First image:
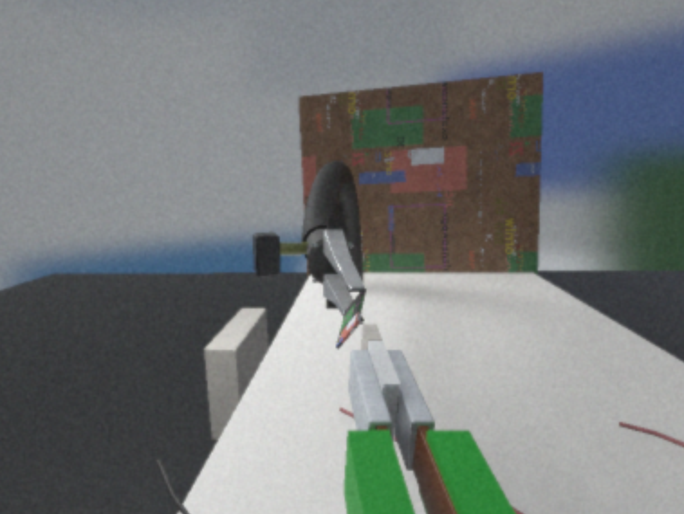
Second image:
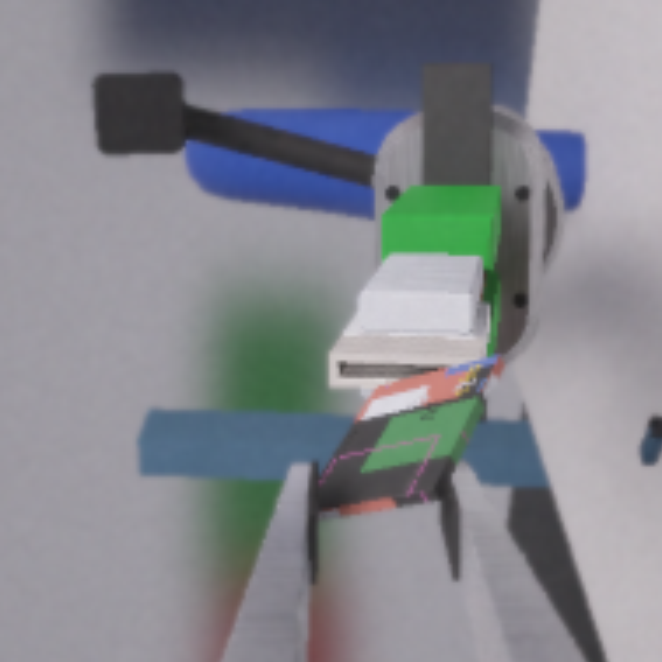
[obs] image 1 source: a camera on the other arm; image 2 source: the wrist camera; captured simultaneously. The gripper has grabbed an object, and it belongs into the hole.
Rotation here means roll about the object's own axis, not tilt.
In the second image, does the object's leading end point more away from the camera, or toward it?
Away
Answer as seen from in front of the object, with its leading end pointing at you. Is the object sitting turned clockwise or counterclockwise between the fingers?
Clockwise
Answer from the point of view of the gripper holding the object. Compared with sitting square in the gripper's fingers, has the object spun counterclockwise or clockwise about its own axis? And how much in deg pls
Counterclockwise, 31°
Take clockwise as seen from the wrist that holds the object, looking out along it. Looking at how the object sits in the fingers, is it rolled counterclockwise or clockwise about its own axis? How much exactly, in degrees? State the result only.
Counterclockwise, 31°
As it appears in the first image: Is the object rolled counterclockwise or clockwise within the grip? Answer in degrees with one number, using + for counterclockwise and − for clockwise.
-31
